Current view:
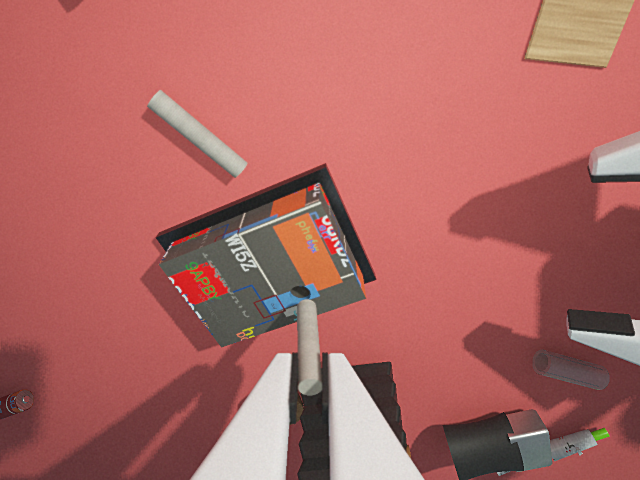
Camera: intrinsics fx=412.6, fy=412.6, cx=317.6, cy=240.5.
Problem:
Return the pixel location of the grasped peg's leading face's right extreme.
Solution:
(316, 307)
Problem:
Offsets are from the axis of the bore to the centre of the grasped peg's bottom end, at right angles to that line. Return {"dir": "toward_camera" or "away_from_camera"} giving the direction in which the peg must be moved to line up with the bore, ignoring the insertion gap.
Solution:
{"dir": "toward_camera"}
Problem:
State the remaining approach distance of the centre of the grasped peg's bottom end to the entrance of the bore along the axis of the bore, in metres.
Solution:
0.006 m
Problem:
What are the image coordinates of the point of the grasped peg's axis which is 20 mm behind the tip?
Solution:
(308, 346)
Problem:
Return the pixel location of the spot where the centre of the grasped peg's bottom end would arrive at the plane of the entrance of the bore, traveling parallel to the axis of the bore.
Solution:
(306, 297)
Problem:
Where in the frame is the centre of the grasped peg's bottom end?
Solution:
(306, 307)
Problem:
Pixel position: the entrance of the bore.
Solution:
(300, 294)
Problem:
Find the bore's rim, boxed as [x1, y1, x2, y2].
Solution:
[289, 285, 310, 302]
